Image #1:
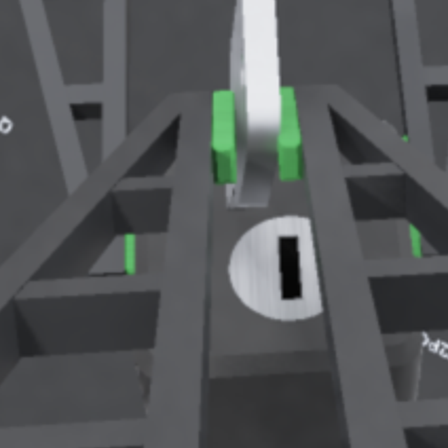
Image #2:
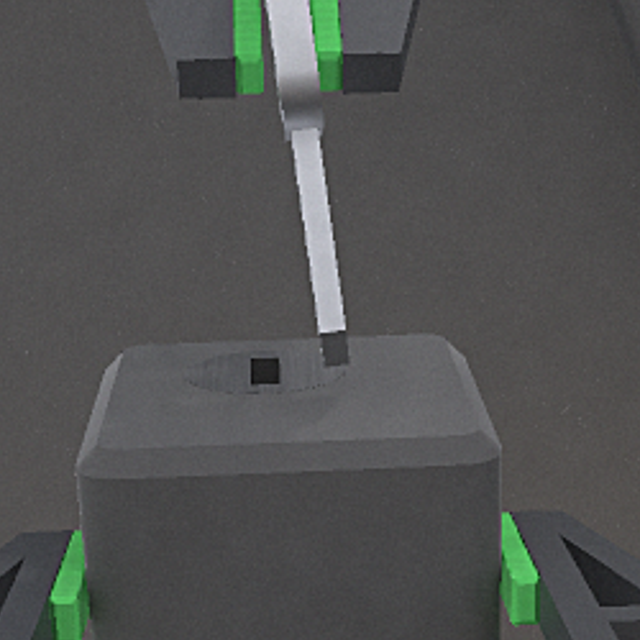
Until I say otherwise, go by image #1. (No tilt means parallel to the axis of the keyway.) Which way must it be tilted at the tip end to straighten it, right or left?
right

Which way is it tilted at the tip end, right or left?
left

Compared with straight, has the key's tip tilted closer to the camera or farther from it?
Farther from the camera.

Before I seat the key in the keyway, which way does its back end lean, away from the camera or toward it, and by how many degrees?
Toward the camera, by 12 degrees.

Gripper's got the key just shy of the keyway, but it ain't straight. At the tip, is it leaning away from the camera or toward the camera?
Away

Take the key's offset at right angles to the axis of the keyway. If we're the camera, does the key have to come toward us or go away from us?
toward us

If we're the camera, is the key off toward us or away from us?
away from us

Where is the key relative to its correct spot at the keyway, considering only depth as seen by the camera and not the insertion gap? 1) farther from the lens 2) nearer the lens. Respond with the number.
1

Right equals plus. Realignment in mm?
6.2 mm

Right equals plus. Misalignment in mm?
-6.2 mm

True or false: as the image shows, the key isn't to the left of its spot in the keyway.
False
